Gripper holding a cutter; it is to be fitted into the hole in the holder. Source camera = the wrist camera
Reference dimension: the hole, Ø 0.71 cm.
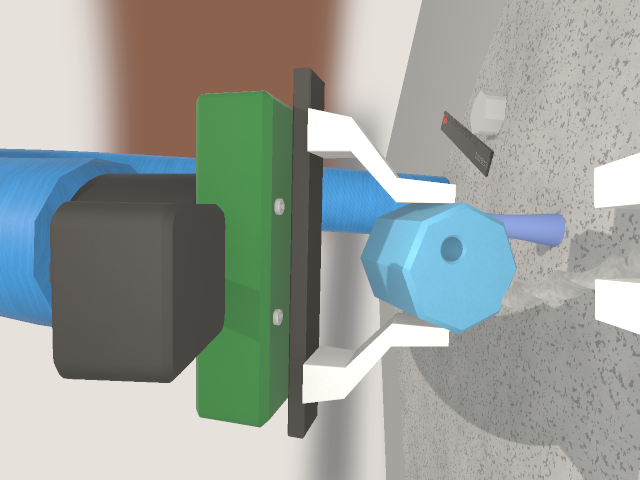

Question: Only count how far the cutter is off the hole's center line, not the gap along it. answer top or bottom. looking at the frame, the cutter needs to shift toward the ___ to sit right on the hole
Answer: top

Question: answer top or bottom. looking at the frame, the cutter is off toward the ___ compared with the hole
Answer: bottom

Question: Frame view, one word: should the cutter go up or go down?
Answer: up

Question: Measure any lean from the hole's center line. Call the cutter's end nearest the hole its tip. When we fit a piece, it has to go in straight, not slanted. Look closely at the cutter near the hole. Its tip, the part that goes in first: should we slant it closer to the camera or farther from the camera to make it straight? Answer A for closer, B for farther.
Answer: A

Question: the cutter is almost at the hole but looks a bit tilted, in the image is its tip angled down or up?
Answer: its tip is angled down.

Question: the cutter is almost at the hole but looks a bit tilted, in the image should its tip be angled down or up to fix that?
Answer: its tip should be angled up.

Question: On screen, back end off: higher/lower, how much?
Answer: Higher, 16°
